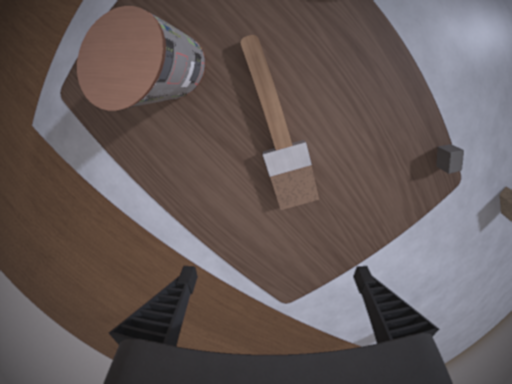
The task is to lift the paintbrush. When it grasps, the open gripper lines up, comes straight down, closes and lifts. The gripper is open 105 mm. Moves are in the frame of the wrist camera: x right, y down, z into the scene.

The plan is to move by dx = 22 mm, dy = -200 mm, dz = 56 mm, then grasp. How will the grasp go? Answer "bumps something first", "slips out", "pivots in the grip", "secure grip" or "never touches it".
secure grip

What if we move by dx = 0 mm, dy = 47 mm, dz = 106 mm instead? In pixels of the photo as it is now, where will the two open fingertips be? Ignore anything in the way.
[222, 278] and [313, 279]

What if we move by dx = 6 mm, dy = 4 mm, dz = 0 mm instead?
[205, 278] and [361, 276]

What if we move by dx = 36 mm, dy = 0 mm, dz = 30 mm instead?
[252, 260] and [378, 256]

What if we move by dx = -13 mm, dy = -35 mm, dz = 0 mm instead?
[175, 219] and [339, 221]

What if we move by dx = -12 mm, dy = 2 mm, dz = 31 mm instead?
[192, 259] and [324, 262]

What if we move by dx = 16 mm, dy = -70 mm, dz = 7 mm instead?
[220, 165] and [373, 168]

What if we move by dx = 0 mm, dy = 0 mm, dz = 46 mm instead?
[210, 253] and [332, 254]

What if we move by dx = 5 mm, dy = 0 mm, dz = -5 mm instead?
[203, 274] and [364, 272]
